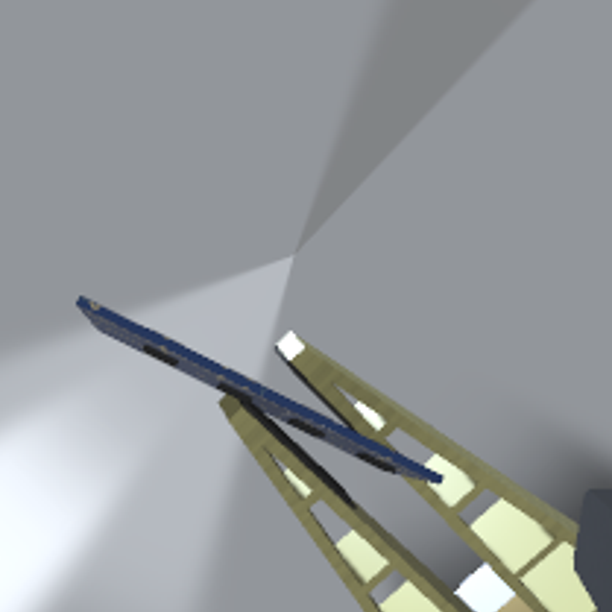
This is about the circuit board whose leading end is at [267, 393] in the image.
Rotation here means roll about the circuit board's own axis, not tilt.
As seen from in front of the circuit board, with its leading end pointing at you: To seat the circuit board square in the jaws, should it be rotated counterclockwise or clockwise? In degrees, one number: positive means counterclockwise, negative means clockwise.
-20
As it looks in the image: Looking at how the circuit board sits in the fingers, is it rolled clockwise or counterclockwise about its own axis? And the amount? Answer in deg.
counterclockwise, 20°
